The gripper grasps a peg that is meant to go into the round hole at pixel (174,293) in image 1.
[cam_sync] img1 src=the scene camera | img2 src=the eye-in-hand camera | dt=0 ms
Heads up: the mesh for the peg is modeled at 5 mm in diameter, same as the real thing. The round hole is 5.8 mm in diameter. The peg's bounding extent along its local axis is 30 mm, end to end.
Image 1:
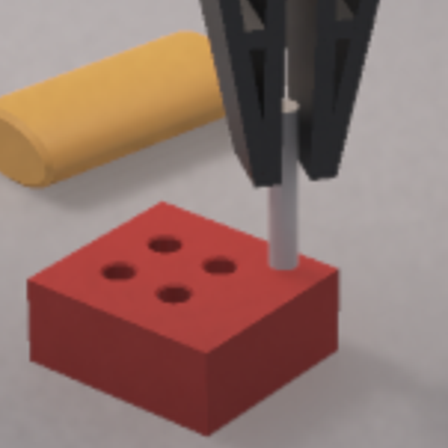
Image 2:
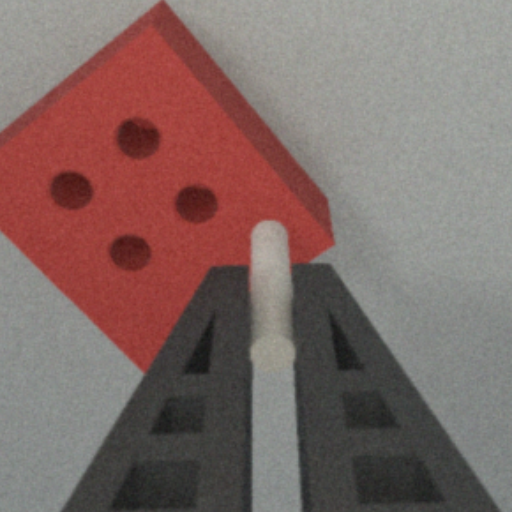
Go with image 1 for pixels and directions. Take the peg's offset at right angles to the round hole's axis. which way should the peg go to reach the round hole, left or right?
left
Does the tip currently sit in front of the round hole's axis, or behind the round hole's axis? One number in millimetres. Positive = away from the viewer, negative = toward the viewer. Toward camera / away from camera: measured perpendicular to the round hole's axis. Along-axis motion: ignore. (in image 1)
8
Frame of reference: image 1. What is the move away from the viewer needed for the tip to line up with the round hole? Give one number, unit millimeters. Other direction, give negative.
-8
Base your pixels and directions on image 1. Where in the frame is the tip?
(283,263)
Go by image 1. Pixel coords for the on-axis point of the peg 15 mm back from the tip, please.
(283,185)
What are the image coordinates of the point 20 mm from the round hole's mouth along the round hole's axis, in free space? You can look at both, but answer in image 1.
(172,188)
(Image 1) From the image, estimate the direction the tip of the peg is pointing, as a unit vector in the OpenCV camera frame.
[0.00, 0.91, 0.42]
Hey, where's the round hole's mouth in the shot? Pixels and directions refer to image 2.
(130,255)
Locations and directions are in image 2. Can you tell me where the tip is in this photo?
(269,236)
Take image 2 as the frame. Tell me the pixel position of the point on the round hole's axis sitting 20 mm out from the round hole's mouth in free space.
(111,328)
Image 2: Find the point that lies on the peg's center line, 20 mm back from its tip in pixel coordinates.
(271,308)
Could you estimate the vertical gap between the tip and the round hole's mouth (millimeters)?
1
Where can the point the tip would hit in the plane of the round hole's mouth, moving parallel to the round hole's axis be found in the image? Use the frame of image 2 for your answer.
(269,232)
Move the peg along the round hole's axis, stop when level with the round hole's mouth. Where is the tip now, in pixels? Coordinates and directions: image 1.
(283,269)
